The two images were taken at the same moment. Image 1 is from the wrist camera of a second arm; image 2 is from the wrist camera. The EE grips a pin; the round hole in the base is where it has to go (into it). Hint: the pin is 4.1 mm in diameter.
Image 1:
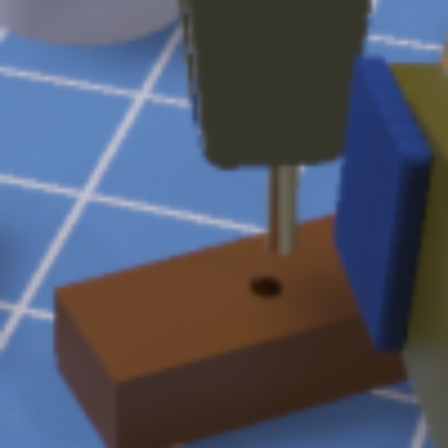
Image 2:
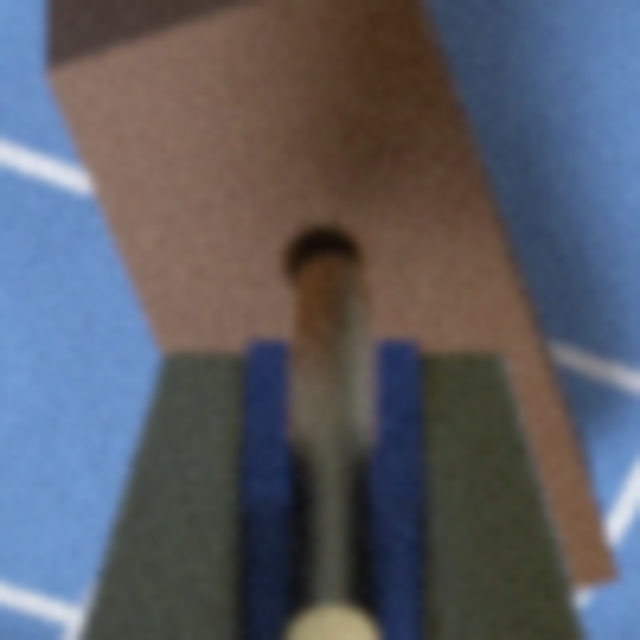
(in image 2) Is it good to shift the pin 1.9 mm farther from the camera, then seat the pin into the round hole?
Not yet. Tilt the pin's back end 4° right, pivoting on its tip. Then make that move, and slide it straight in.
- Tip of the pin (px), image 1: (282, 245)
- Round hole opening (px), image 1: (266, 286)
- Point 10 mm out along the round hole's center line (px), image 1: (268, 227)
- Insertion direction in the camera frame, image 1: [0.08, 0.86, 0.50]
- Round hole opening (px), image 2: (323, 262)
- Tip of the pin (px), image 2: (332, 287)
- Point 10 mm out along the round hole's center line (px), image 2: (335, 345)
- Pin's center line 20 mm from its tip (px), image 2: (332, 475)
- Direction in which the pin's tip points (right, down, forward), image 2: [0.00, -0.44, 0.90]
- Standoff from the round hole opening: 6.8 mm
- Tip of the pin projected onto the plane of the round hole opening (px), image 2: (325, 232)
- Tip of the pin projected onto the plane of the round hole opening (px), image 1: (280, 285)
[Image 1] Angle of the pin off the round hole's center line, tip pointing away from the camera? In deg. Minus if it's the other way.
-4
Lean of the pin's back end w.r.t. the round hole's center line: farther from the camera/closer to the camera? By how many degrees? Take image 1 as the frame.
4° farther
